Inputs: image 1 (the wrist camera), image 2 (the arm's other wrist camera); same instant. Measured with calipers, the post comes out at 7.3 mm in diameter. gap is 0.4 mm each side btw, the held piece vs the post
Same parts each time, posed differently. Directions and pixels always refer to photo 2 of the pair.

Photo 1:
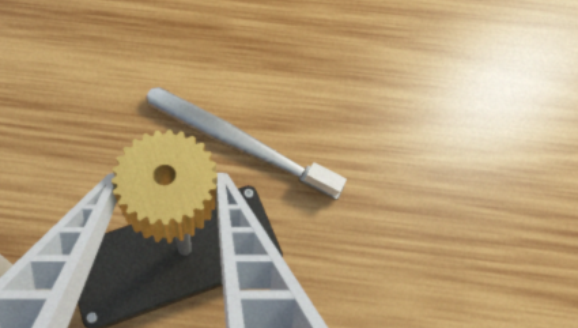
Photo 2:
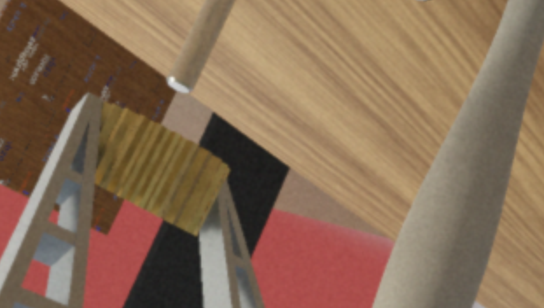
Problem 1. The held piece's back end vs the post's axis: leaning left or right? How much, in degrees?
Left, 2°
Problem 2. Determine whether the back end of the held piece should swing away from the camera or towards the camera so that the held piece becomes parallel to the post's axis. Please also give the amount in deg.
Towards, 5°
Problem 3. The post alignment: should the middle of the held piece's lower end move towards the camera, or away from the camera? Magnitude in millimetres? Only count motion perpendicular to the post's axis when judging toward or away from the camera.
Towards, 4 mm

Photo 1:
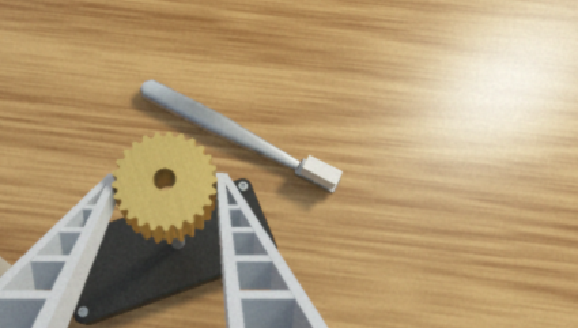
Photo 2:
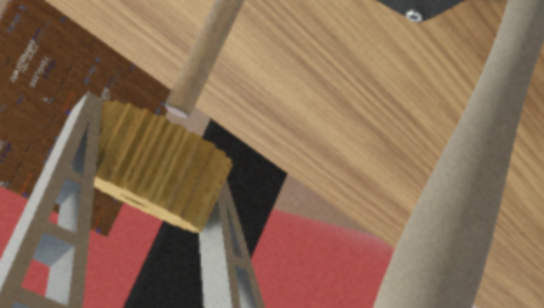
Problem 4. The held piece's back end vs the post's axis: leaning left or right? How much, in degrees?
0°
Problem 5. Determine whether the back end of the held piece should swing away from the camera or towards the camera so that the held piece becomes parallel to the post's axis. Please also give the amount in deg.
0°
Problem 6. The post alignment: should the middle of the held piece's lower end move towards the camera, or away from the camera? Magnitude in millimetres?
0 mm

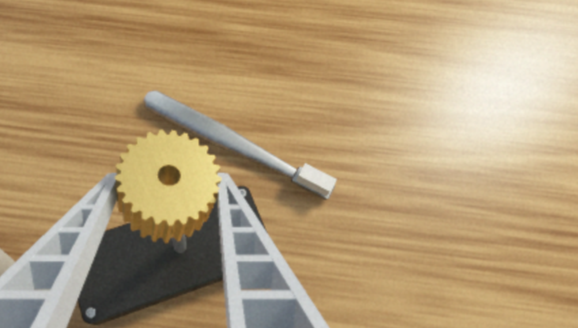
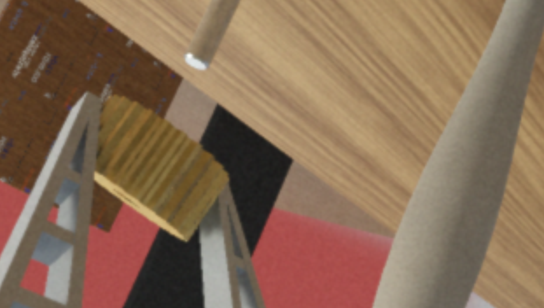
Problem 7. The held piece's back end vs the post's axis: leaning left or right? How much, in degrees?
Left, 10°

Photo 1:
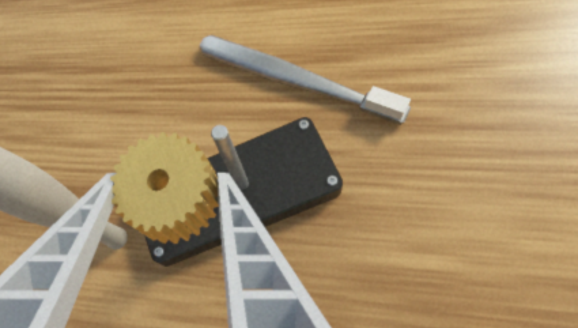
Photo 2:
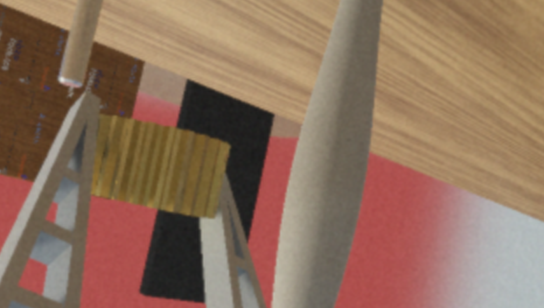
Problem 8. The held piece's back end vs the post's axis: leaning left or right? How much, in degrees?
Right, 1°
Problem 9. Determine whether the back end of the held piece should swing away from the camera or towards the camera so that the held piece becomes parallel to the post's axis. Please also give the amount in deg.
Towards, 2°
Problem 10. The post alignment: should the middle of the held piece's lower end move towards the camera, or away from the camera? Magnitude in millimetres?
Away, 22 mm

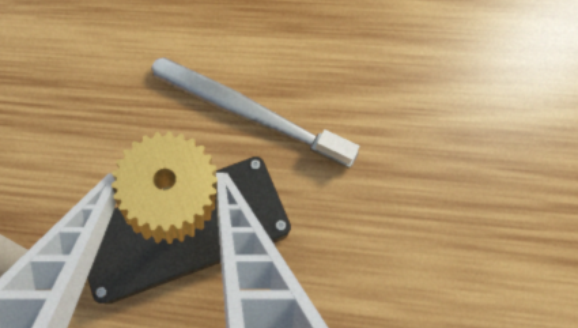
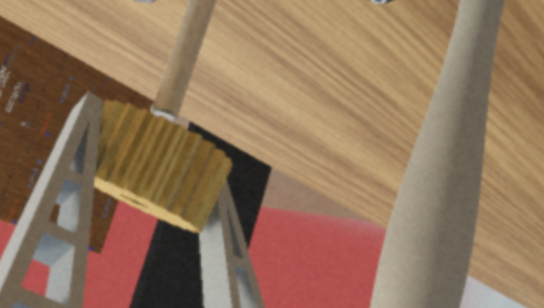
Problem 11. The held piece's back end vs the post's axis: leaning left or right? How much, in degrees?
Left, 7°
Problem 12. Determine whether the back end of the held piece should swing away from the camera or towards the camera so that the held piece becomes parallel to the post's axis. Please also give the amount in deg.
Towards, 2°
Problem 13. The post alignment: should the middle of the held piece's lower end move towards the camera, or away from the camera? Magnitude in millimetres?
Away, 4 mm
